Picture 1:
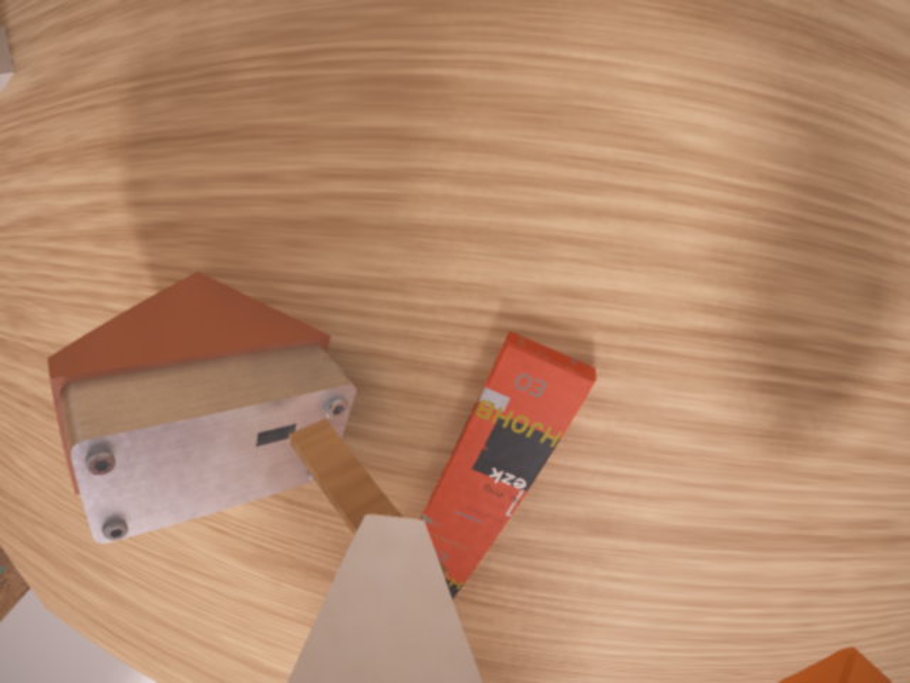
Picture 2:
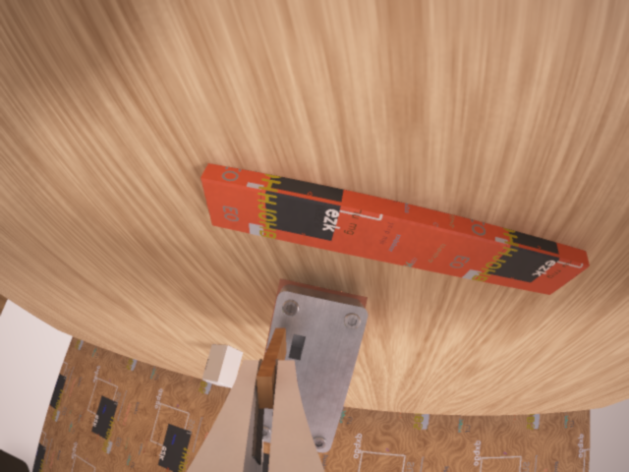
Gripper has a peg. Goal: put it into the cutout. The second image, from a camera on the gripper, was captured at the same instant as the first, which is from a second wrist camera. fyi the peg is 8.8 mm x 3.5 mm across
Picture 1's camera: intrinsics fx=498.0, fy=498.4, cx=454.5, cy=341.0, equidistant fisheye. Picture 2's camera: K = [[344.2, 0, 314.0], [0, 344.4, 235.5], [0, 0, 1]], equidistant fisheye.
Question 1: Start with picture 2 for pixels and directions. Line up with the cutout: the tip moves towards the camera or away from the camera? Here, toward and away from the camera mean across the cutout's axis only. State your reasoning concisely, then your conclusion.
Picture 2: tip at (281, 339), cutout at (297, 347)
Picture 1: tip at (308, 431), cutout at (276, 435)
Let g be the gap along the axis, d the offset away from picture 2's camera, and s the offset to the right in picture 2
s ≈ -6.1 mm
In picture 2 it looks -1.8 mm out along the axis: 0.34 g + 0.94 d + 0.07 s = -1.8
In picture 1 it looks 2.9 mm out along the axis: 0.81 g - 0.28 d + 0.51 s = 2.9
Solving: g = 6.1 mm, d = -3.7 mm
Answer: Away
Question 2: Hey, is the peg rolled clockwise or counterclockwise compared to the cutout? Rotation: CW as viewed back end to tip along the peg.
Counterclockwise
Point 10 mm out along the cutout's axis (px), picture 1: (297, 467)
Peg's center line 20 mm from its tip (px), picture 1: (359, 501)
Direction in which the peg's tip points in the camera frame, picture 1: [-0.64, -0.58, 0.51]
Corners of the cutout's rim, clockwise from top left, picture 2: (293, 333), (305, 336), (300, 360), (288, 357)
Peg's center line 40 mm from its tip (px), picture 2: (265, 390)
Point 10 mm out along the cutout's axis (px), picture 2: (295, 356)
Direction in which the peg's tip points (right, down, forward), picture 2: [0.00, -0.02, 1.00]
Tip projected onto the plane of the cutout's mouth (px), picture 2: (282, 334)
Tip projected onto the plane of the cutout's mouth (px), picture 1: (294, 411)
